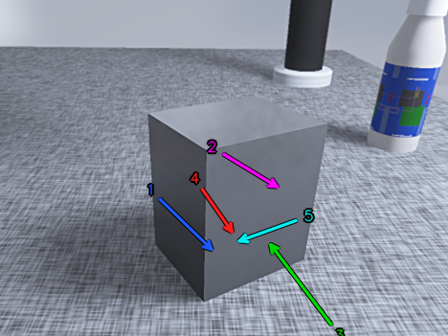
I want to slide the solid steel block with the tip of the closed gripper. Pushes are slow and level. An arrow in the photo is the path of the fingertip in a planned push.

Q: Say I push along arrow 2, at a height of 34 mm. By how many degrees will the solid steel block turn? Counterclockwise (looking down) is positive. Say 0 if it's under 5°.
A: -30

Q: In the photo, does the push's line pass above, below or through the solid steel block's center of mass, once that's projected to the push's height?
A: Above it

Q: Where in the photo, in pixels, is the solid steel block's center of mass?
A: [231, 191]

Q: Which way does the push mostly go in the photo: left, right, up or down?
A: right

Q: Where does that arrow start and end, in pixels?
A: From [223, 154] to [276, 186]
